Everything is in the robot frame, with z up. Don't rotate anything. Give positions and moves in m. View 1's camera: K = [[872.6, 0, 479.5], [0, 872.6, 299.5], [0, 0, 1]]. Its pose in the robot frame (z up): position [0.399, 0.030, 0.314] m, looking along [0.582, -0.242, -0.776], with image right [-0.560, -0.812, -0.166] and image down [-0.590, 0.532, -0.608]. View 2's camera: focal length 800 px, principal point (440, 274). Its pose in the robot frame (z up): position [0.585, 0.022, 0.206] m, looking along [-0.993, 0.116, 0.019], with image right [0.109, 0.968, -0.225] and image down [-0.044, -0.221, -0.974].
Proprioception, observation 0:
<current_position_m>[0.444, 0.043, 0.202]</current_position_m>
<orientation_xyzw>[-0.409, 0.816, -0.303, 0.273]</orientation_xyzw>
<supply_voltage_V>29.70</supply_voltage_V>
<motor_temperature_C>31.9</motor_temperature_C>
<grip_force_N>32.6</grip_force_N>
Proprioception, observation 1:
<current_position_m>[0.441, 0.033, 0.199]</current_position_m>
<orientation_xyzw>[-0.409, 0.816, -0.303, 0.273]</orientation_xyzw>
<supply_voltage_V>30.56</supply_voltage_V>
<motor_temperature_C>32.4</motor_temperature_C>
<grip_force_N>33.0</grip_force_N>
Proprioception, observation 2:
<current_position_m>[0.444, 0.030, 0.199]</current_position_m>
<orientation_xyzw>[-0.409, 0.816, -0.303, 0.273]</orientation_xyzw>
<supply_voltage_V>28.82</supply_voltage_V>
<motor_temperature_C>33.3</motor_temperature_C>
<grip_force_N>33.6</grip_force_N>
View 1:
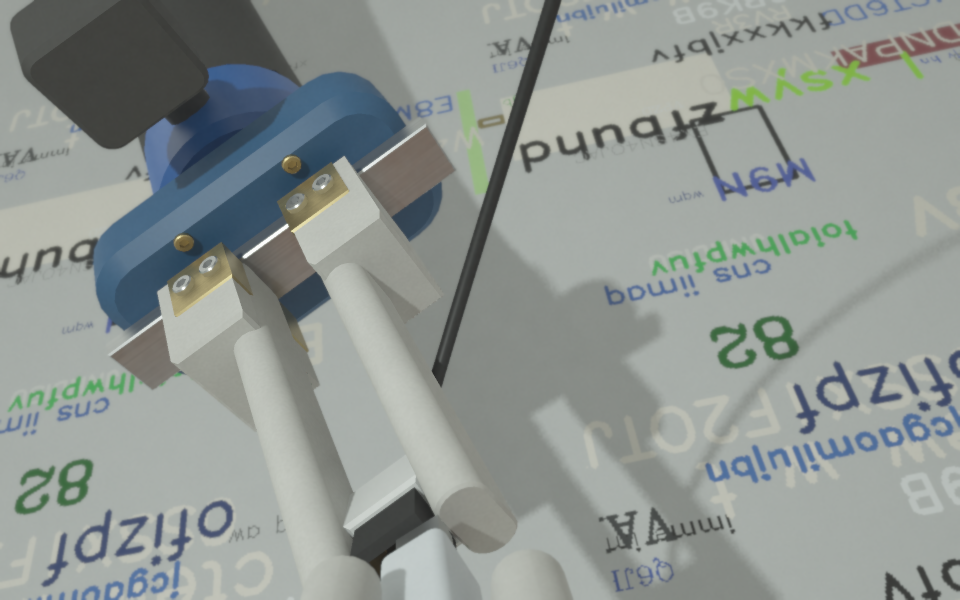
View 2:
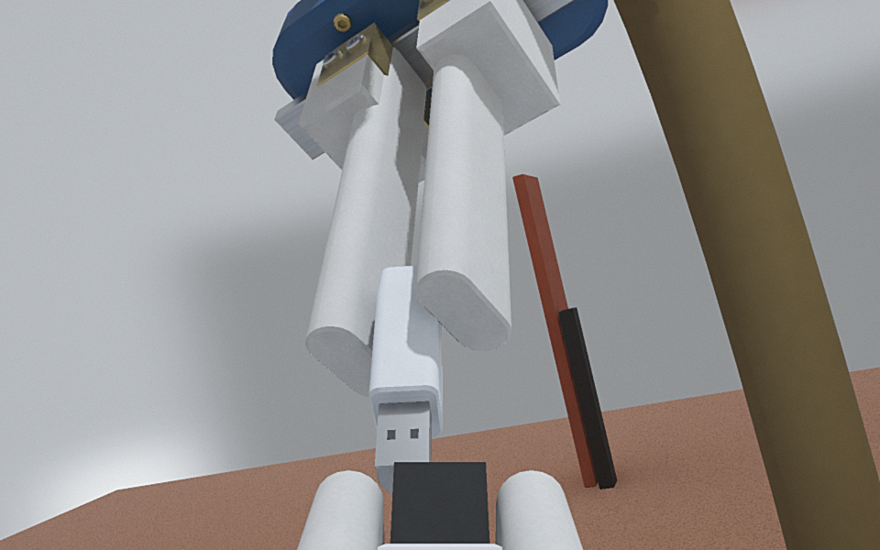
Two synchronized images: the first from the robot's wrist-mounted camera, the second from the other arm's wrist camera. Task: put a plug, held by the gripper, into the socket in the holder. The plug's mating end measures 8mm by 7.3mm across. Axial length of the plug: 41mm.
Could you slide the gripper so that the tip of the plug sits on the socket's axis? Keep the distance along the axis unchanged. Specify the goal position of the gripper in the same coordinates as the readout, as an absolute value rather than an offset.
[0.444, 0.035, 0.197]
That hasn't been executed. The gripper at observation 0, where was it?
[0.444, 0.043, 0.202]
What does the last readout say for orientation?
[-0.409, 0.816, -0.303, 0.273]
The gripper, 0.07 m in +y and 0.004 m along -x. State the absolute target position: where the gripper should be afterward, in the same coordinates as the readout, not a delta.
[0.440, 0.100, 0.199]
